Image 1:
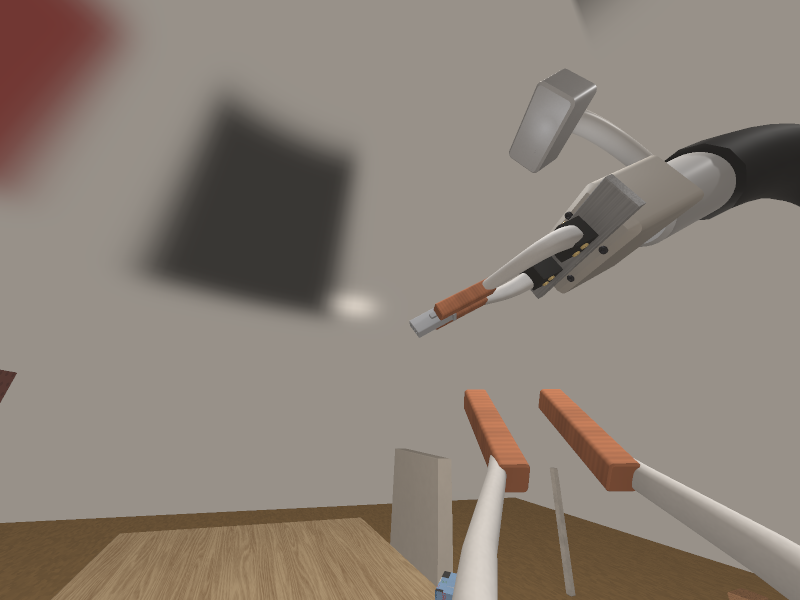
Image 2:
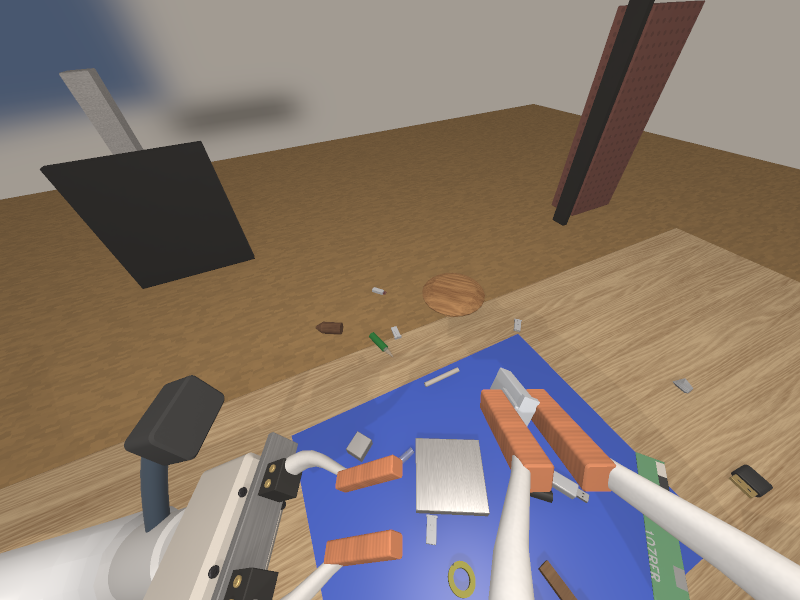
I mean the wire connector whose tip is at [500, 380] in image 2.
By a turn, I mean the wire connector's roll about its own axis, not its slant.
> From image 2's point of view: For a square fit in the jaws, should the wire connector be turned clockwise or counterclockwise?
counterclockwise
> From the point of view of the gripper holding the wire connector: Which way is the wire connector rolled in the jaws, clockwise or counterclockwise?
clockwise
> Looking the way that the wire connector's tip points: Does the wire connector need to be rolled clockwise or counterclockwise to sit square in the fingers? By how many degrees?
22 degrees counterclockwise
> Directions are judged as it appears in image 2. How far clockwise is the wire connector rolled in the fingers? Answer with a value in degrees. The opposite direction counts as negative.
22
